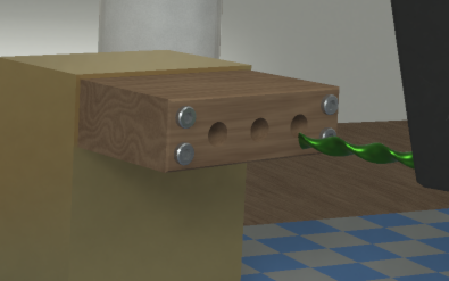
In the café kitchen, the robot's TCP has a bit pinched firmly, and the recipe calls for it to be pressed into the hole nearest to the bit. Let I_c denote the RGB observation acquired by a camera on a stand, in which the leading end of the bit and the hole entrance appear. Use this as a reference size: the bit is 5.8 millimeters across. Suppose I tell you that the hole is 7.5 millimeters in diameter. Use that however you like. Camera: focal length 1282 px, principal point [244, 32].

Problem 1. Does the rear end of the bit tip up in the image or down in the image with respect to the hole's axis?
up
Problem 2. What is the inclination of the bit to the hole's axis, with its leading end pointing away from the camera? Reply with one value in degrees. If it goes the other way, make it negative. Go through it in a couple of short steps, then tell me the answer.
If it were straight, the bit would be seen about 46° from end-on
It's seen about 55° from end-on
Its rear end leans 55 - 46 = 9° away from the camera, so its leading end points towards the camera
Final answer: -9
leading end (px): [301, 140]
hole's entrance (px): [259, 130]
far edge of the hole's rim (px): [268, 132]
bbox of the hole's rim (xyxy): [250, 117, 268, 142]
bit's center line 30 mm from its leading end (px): [389, 154]
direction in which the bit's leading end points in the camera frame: [-0.78, -0.08, 0.62]
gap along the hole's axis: 17.7 mm
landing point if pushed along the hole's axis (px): [260, 131]
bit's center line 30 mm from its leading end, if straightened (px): [378, 158]
